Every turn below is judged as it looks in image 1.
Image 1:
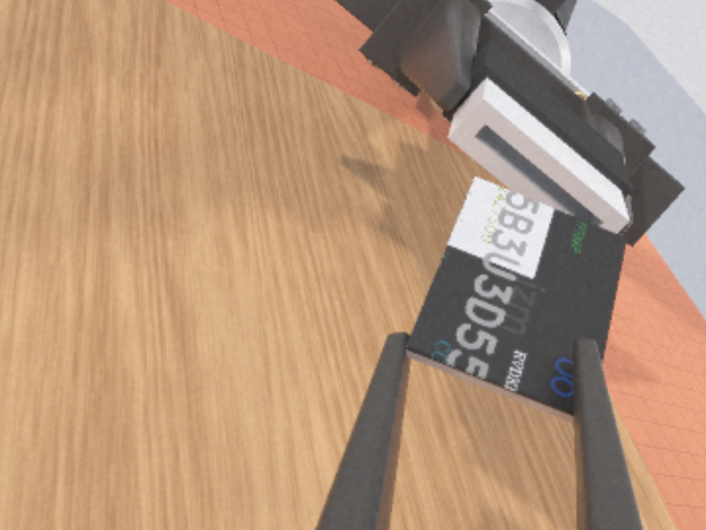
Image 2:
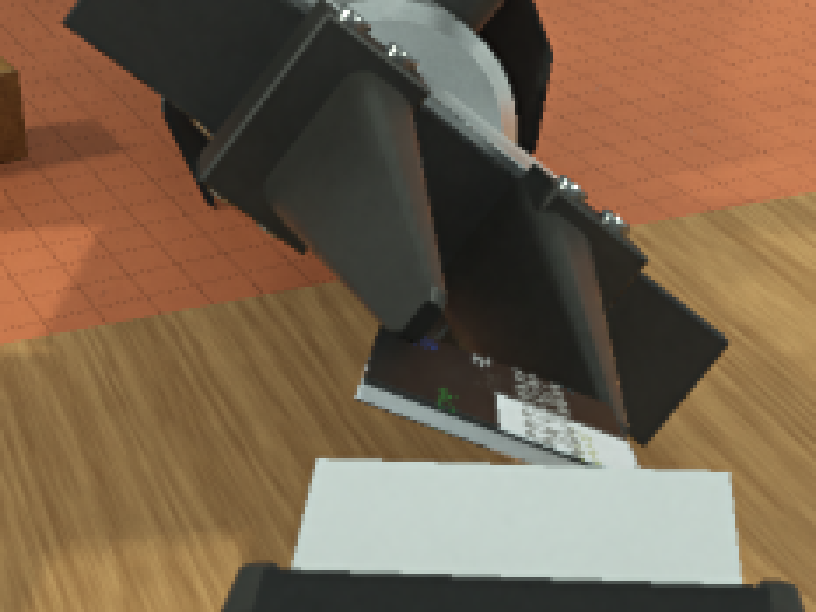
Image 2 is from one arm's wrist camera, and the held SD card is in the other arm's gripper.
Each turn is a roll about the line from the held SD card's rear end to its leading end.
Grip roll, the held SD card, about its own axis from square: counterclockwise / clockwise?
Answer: clockwise
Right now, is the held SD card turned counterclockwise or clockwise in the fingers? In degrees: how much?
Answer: 17° clockwise
